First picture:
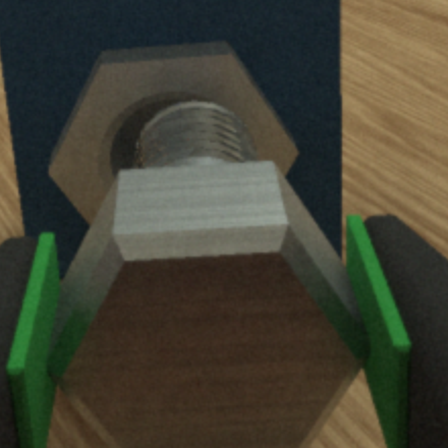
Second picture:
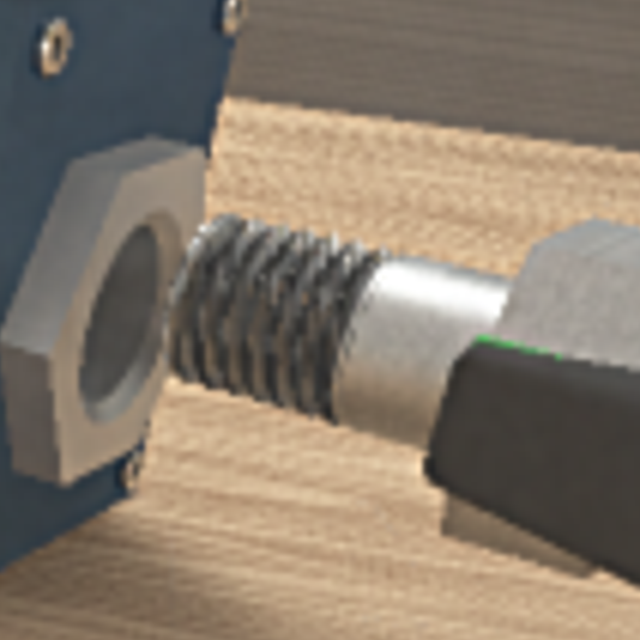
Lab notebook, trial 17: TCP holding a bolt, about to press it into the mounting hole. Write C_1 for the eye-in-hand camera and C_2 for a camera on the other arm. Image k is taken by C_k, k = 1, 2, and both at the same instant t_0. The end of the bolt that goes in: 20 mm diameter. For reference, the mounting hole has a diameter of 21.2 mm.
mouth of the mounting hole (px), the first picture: (173, 162)
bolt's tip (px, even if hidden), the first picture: (195, 156)
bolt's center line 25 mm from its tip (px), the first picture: (200, 228)
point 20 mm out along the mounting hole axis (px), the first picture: (180, 217)
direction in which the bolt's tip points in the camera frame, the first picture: [-0.01, -0.37, 0.93]
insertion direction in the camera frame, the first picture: [-0.06, -0.38, 0.92]
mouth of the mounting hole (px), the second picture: (132, 320)
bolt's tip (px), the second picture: (201, 296)
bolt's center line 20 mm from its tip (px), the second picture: (353, 336)
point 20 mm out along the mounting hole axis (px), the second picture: (281, 361)
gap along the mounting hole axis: 6.8 mm
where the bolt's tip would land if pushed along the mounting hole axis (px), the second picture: (151, 283)
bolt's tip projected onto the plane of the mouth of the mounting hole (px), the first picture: (192, 140)
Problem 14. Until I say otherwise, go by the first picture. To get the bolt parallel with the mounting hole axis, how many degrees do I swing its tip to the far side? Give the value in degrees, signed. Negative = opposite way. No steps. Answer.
-1
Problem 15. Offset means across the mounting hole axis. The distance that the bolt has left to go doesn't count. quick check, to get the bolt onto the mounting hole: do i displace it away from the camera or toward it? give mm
away from the camera, 3.5 mm
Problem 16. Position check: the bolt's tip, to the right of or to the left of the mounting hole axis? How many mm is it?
3.7 mm right
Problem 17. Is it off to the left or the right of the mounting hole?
right
